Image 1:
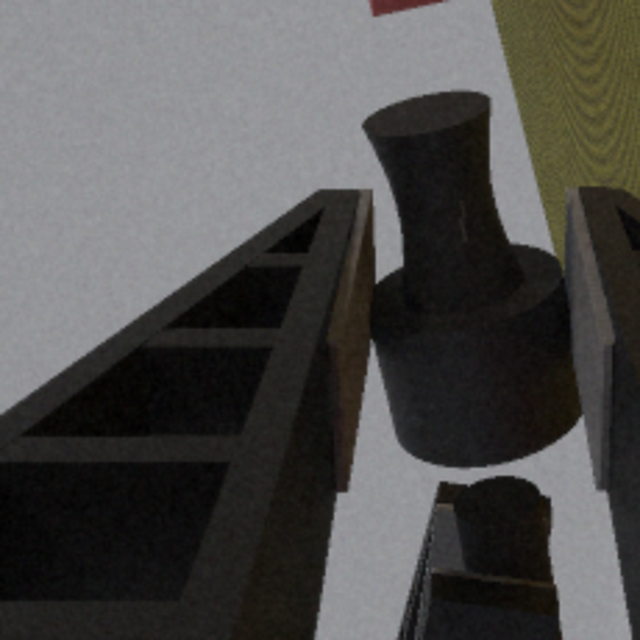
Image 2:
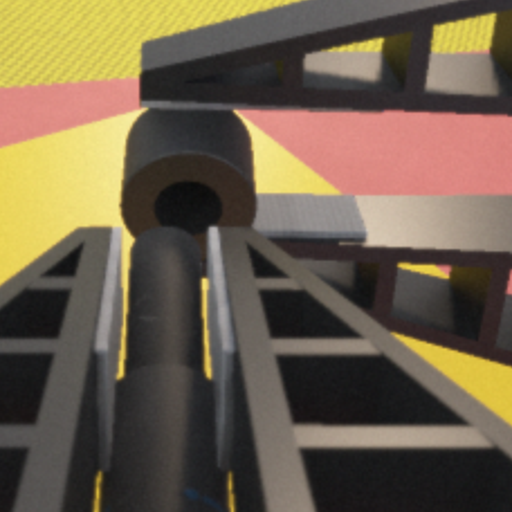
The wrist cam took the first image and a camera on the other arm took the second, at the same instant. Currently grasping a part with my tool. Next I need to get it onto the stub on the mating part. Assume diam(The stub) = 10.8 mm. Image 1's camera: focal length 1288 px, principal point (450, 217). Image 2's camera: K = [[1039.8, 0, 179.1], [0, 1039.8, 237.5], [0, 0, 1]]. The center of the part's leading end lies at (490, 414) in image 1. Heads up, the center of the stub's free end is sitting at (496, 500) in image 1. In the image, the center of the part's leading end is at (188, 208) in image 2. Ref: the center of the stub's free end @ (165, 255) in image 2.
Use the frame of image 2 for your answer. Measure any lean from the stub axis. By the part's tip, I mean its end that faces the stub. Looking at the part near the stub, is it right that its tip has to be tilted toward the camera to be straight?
Yes

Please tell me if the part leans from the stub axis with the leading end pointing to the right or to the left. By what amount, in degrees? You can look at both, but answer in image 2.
Left, 1.3°

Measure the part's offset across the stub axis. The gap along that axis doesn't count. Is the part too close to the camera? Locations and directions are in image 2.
No.

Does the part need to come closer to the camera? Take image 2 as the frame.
Yes.
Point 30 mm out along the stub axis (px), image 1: (459, 276)
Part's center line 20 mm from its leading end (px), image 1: (457, 258)
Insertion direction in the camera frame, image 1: [0.15, 0.93, 0.34]
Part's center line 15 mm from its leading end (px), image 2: (188, 156)
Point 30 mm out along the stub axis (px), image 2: (165, 149)
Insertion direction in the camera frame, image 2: [0.01, 0.60, -0.80]
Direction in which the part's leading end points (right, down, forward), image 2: [-0.01, 0.63, -0.78]
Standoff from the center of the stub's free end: 13.9 mm
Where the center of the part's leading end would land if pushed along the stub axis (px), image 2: (189, 262)
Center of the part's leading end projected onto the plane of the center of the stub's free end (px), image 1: (507, 516)
